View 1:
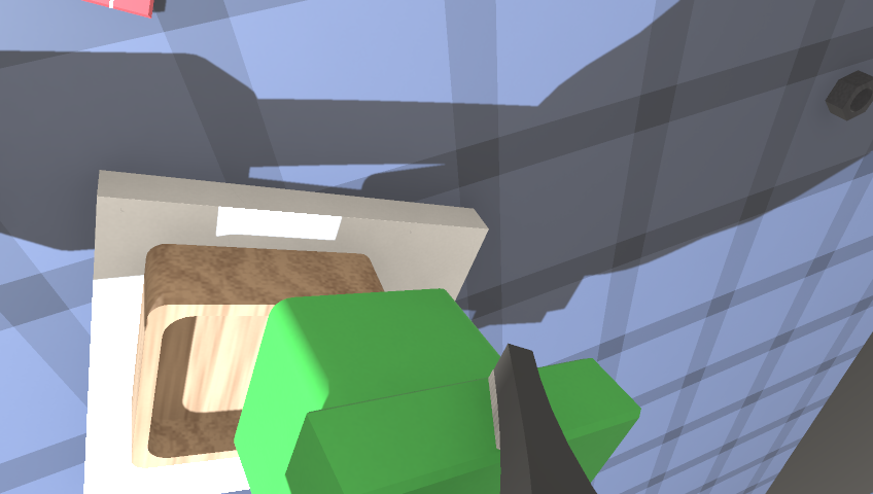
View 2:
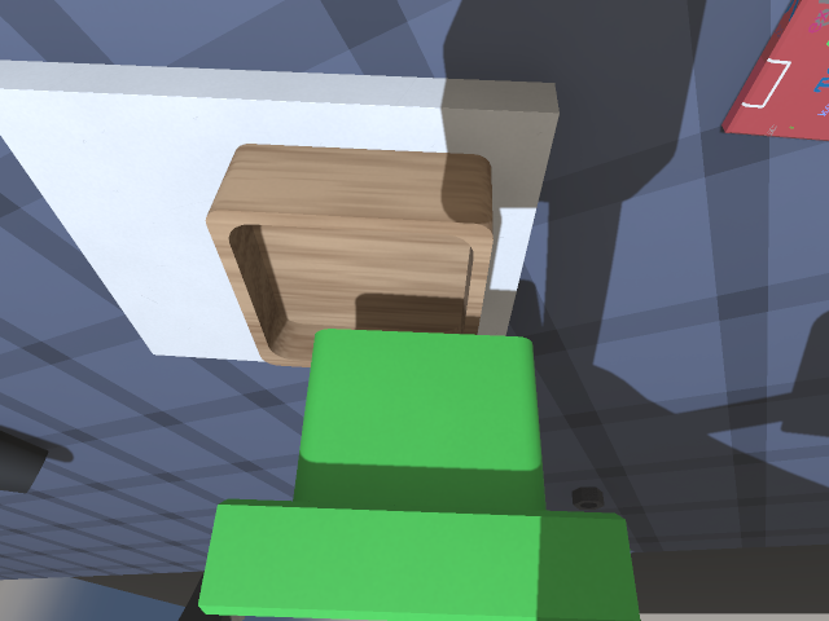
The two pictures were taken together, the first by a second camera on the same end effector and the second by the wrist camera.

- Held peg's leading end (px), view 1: [344, 366]
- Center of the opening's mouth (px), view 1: [263, 388]
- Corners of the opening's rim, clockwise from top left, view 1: [164, 316], [382, 315], [333, 438], [145, 460]
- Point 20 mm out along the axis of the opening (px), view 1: [278, 464]
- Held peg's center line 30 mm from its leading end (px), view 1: [408, 481]
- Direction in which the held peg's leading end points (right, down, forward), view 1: [-0.50, -0.57, 0.65]
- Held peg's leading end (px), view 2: [420, 375]
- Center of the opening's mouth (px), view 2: [357, 307]
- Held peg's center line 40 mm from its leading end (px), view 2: [414, 576]
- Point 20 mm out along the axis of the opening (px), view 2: [343, 392]
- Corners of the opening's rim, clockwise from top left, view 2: [221, 222], [476, 236], [458, 370], [273, 358]
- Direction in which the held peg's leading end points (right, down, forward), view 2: [0.03, -0.88, 0.48]
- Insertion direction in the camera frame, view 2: [0.07, -0.79, 0.61]
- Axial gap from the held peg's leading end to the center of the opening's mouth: 7.0 mm
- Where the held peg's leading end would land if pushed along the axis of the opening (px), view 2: [422, 348]
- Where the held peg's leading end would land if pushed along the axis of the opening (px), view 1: [336, 344]
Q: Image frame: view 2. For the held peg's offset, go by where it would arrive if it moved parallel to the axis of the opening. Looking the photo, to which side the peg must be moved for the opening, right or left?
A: Left
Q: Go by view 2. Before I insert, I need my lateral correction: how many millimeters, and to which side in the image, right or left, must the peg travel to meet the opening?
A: 14.9 mm, left
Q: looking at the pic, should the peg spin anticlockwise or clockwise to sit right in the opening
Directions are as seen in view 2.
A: anticlockwise
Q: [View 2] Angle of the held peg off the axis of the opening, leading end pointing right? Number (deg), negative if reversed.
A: -3.1
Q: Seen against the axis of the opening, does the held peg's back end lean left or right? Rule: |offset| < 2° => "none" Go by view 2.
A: Right
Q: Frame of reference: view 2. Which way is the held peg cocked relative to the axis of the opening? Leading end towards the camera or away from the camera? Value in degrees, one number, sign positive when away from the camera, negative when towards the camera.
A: -8.2
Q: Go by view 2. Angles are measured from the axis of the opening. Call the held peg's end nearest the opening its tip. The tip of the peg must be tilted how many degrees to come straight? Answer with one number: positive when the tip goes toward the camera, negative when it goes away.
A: -8.2°
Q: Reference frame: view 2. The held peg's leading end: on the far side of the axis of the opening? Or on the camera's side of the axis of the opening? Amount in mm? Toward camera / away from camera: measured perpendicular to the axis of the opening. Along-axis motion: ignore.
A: Far side, 12.6 mm
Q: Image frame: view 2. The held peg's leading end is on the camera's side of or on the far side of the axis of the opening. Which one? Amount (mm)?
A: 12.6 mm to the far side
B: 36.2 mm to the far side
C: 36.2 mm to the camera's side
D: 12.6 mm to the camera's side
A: A
